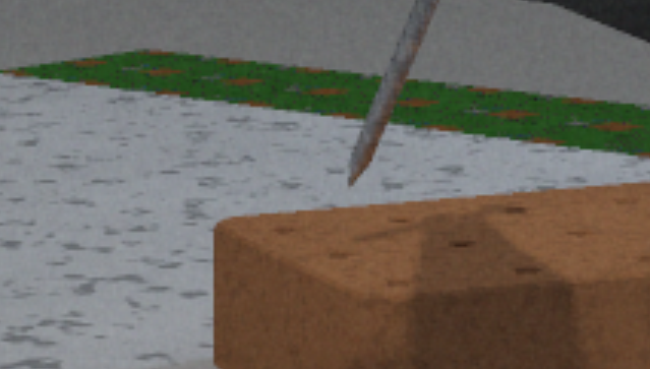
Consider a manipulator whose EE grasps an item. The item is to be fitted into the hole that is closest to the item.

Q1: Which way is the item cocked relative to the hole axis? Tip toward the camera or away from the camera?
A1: Away
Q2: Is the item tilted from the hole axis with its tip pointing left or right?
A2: Left
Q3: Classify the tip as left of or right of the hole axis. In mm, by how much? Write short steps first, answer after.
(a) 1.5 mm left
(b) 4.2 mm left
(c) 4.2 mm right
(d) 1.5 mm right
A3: Tip at (349, 186), hole at (337, 254)
Gap along the axis ≈ 10.3 mm
Pushed straight in, it lands at (347, 249)
Its miss has a component of 9.3 px right
Scale that way ≈ 6.16 px/mm
Offset = 9.3 / 6.16 = 1.5 mm
Answer: d
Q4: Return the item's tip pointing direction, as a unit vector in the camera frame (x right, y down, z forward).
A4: [-0.30, 0.75, 0.59]
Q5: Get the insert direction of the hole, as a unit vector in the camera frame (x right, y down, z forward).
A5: [0.02, 0.93, 0.38]
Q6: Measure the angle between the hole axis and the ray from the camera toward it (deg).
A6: 78°
